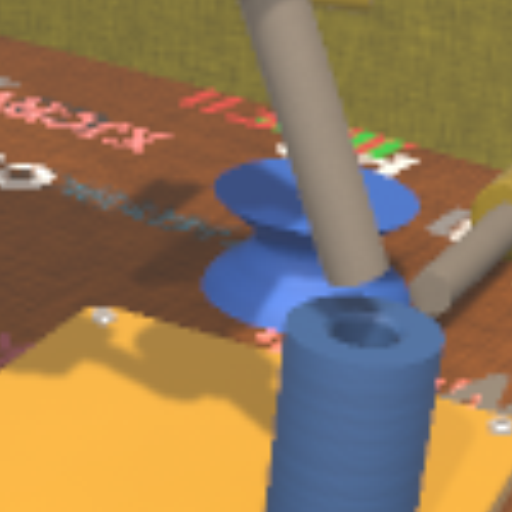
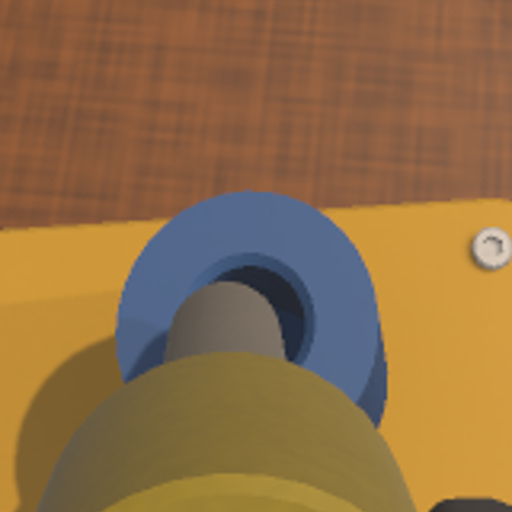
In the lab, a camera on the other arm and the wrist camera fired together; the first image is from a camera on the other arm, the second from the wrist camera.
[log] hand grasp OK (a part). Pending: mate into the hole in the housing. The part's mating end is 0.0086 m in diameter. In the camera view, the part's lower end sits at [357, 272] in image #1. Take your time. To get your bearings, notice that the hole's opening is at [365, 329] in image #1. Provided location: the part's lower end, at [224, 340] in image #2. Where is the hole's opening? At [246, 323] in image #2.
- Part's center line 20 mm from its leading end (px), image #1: [315, 135]
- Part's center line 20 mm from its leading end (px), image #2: [225, 407]
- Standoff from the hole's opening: 7.3 mm
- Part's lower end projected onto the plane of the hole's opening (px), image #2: [235, 354]
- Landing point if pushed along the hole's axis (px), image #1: [351, 322]
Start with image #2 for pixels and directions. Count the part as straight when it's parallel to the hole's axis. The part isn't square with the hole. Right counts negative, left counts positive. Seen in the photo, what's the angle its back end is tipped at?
-7°
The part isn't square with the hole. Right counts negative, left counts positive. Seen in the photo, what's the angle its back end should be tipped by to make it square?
7°
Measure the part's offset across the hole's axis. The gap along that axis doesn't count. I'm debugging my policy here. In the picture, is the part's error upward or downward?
Downward
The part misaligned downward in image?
Yes
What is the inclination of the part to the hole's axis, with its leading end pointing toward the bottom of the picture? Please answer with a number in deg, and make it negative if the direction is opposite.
-20
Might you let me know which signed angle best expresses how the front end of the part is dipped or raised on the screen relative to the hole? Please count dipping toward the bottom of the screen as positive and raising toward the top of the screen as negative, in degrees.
-20°
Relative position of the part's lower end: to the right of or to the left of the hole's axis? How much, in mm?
0.8 mm left
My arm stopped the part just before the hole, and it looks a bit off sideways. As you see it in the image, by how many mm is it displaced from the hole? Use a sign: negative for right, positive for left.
+0.8 mm
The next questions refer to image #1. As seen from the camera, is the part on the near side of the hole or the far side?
far
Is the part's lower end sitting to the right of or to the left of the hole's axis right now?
Left
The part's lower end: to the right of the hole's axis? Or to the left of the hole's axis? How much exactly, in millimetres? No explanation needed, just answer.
2.0 mm left
